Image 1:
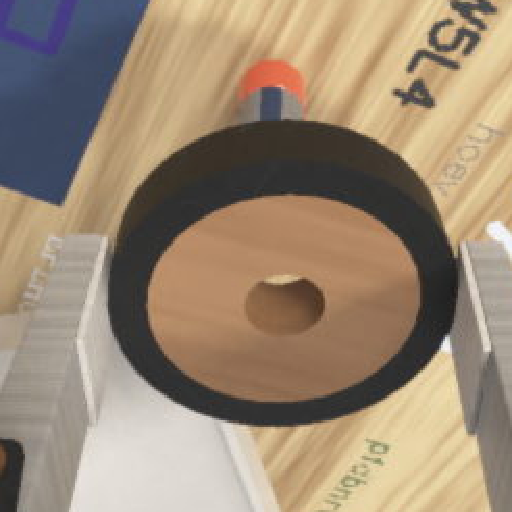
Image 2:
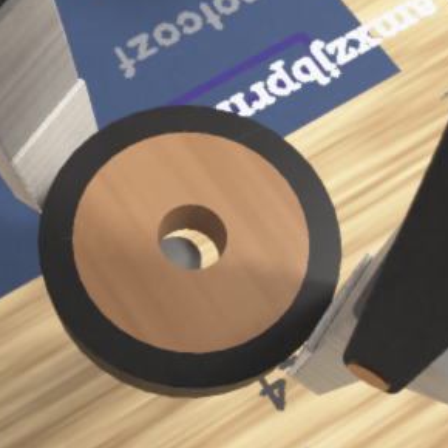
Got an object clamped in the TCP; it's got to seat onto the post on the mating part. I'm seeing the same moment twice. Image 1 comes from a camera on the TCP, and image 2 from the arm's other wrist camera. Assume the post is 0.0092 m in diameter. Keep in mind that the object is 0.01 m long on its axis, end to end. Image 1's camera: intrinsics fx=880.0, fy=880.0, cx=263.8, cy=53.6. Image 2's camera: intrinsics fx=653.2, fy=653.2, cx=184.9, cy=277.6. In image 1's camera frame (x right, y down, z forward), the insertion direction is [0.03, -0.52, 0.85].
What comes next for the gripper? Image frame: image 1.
Tilt the object's tail end 4° left and 4° away from the camera, pivoting on its leading end. Move the object 2.0 mm left. Then push it straight on.
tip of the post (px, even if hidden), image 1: [267, 246]
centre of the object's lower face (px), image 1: [280, 255]
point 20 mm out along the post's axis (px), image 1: [263, 354]
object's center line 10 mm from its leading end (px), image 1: [284, 303]
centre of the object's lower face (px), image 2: [187, 259]
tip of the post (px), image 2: [176, 260]
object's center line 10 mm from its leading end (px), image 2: [192, 237]
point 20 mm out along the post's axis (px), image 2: [172, 215]
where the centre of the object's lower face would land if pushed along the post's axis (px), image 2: [187, 263]
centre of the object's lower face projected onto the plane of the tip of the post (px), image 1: [280, 243]
